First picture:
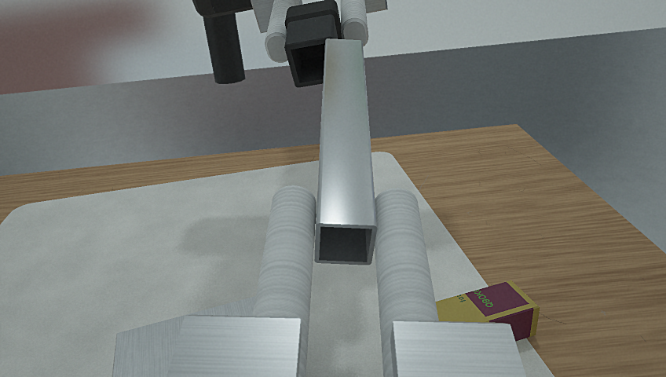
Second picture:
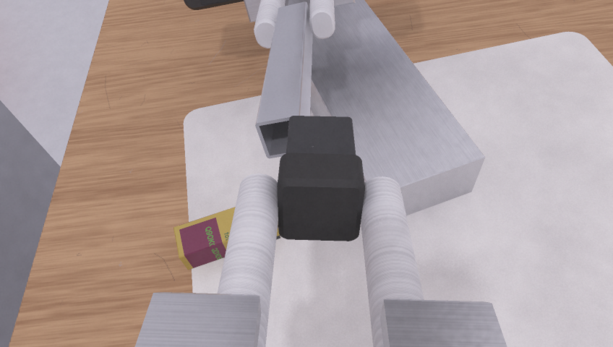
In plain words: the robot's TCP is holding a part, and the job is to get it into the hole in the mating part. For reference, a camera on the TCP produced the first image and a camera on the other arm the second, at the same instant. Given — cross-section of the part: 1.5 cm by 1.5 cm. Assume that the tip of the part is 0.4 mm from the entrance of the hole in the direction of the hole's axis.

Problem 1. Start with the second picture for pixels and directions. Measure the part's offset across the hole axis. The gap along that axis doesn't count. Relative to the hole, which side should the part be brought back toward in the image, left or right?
Right
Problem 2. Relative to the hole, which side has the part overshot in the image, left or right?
Left
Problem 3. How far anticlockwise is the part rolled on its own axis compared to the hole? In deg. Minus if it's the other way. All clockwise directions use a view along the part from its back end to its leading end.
-14
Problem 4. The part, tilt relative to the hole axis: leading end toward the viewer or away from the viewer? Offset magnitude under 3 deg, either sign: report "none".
none
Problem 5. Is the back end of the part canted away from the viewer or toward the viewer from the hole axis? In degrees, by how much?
Toward, 1 deg
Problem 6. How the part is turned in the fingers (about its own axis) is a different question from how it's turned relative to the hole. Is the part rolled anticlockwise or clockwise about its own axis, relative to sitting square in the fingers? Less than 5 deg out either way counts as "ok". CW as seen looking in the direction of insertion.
ok
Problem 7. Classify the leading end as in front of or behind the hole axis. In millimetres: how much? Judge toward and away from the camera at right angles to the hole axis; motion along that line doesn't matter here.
0 mm
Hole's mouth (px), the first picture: (313, 63)
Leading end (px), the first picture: (342, 57)
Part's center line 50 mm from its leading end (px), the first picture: (343, 127)
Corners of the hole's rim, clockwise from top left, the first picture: (290, 49), (328, 42), (335, 77), (299, 83)
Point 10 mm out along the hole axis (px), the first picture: (312, 76)
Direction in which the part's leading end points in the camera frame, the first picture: [0.02, -0.68, 0.74]
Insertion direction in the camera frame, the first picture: [0.01, -0.69, 0.72]
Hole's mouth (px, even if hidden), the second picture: (319, 141)
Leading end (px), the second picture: (282, 138)
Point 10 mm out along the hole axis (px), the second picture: (319, 125)
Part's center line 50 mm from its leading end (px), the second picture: (290, 67)
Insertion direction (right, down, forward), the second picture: [-0.03, 0.64, -0.77]
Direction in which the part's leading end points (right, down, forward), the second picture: [-0.03, 0.66, -0.75]
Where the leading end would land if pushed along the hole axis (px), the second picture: (282, 138)
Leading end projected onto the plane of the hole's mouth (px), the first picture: (342, 56)
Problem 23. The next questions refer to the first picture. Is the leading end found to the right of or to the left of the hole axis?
Right
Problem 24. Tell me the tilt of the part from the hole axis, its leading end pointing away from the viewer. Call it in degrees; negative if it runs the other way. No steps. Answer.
1
